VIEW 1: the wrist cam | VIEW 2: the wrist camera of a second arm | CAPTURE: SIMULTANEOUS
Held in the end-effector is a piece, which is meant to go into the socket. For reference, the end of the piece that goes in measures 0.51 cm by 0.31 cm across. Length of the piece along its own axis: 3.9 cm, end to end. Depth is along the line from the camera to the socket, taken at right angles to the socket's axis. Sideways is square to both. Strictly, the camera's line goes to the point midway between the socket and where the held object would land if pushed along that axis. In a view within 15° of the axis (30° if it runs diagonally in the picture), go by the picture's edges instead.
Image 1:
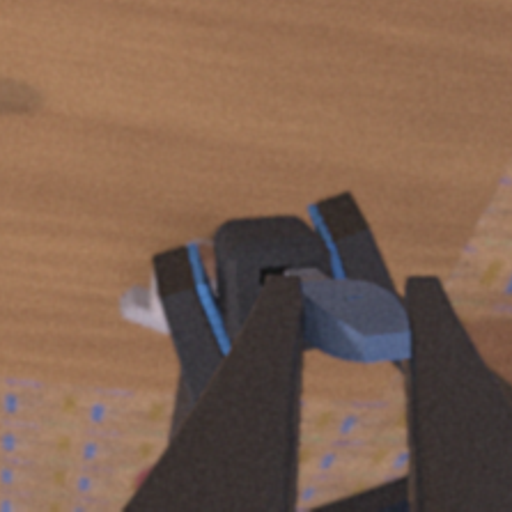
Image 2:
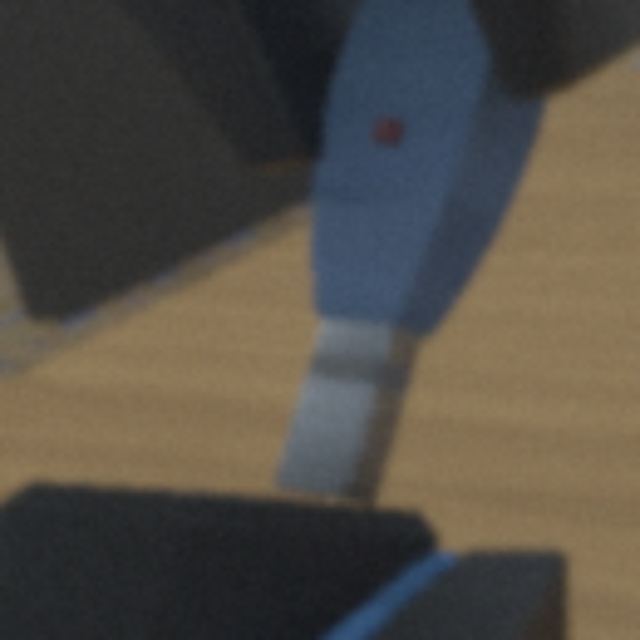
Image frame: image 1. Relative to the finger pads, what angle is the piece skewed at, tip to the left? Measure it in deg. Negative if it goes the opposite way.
+18

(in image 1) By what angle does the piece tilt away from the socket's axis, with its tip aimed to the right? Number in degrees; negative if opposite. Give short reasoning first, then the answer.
Tip at (300, 278)
30 mm back along its center line: (362, 327)
If it were straight, that would be at (352, 346)
The difference has a component of 10.2 px to the right
At about 7.82 px/mm, that's 10.2 / 7.82 = 1.3 mm
Its tail end leans asin(1.3 / 30) = 2° that way, so its tip points to the left
=> -2

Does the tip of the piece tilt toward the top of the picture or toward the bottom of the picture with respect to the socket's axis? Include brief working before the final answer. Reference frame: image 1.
Tip at (300, 278)
30 mm back along its center line: (362, 327)
If it were straight, that would be at (352, 346)
The difference has a component of 17.4 px toward the top of the picture
At about 7.27 px/mm, that's 17.4 / 7.27 = 2.4 mm
Its tail end leans asin(2.4 / 30) = 5° that way, so its tip points toward the bottom of the picture
=> down
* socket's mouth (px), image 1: (277, 276)
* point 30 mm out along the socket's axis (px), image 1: (323, 344)
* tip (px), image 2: (324, 496)
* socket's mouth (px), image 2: (276, 498)
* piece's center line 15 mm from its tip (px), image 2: (400, 235)
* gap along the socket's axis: 0.4 mm
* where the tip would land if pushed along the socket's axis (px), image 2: (322, 502)
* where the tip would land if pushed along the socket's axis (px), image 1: (300, 277)

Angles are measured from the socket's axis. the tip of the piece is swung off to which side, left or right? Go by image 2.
left

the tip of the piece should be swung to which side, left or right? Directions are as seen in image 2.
right
